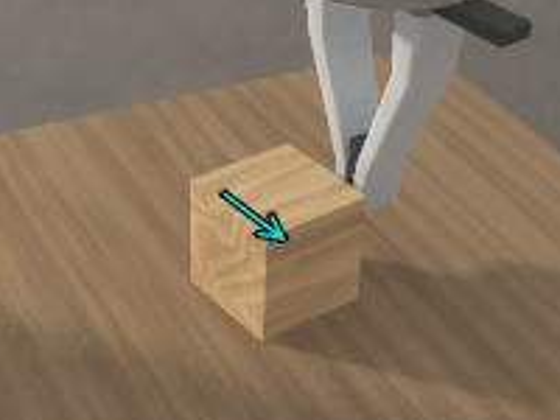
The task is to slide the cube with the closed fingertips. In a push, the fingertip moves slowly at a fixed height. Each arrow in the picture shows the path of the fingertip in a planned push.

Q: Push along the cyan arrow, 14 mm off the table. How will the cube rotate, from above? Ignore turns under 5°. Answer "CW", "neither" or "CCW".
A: CW
